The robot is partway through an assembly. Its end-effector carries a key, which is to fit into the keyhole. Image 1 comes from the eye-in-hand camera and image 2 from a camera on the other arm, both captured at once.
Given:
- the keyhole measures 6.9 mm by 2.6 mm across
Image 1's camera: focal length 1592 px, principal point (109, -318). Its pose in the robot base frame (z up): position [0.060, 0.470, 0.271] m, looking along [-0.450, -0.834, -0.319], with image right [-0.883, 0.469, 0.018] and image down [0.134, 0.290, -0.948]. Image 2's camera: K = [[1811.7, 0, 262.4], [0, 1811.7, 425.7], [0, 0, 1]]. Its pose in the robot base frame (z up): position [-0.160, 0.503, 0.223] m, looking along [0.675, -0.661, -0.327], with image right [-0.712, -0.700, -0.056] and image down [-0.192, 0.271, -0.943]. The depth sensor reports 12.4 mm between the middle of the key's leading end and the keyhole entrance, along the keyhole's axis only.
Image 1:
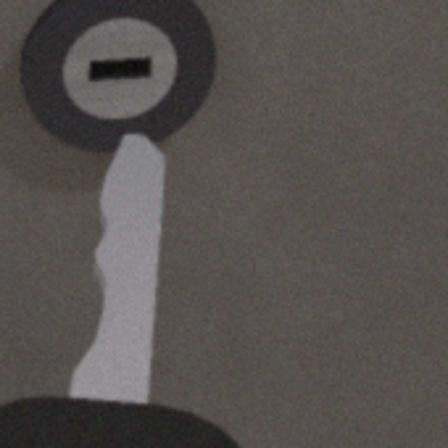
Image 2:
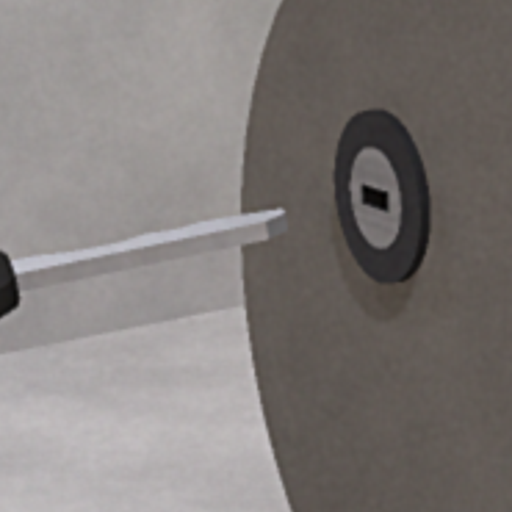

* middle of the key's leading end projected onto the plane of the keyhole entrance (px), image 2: (373, 204)
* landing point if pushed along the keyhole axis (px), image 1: (115, 76)
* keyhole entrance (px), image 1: (120, 69)
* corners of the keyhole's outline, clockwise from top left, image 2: (361, 183), (389, 192), (389, 213), (362, 203)

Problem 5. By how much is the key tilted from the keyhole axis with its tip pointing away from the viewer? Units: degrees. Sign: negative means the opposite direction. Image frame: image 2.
-14

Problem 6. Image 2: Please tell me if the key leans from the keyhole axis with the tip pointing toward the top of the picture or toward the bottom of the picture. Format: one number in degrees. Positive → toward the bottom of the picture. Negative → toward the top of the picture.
-3

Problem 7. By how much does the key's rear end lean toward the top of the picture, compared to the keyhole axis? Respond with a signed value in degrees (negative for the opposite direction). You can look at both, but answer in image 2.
-3
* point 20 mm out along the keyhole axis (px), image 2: (229, 221)
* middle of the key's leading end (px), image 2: (284, 219)
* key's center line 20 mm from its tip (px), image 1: (119, 292)
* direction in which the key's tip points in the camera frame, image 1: [0.08, -0.41, 0.91]
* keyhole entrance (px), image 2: (375, 198)

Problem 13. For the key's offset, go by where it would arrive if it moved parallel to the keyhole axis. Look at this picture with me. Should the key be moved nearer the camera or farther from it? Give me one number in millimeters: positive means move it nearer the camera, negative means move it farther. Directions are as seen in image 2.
+1 mm

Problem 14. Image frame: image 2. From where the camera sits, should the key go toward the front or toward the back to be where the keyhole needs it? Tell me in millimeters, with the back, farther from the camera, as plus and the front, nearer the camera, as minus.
-1 mm
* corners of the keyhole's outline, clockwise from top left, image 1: (88, 60), (151, 56), (150, 77), (88, 81)
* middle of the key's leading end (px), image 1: (134, 143)
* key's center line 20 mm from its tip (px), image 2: (124, 253)

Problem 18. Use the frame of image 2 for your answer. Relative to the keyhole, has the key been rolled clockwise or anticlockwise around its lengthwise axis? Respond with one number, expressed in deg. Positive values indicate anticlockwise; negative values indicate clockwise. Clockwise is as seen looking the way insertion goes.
0
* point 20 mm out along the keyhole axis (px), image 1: (152, 181)
